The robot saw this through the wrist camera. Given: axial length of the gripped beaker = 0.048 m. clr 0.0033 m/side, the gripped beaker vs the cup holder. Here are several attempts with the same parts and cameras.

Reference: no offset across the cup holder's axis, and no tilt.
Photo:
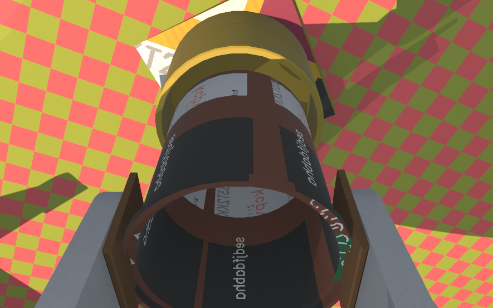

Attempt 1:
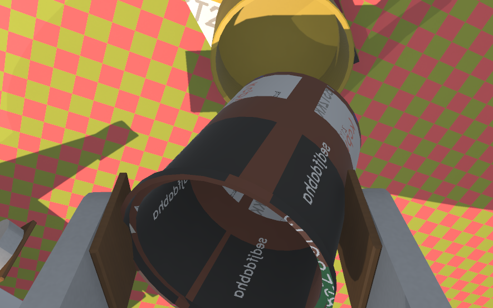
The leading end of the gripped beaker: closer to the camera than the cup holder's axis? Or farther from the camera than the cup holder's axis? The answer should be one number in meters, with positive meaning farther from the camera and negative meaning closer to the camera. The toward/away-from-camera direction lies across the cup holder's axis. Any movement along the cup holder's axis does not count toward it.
0.0067

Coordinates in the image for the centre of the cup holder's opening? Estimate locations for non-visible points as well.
(282, 63)

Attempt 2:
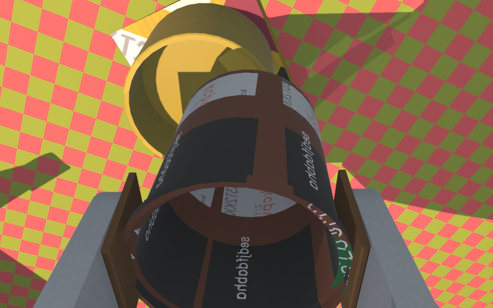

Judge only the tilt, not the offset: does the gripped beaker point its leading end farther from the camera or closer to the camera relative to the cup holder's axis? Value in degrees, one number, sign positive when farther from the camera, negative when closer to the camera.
-0.6

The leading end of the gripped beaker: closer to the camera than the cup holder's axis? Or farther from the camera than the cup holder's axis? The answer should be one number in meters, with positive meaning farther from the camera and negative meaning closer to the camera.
-0.0035

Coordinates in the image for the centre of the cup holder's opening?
(200, 109)
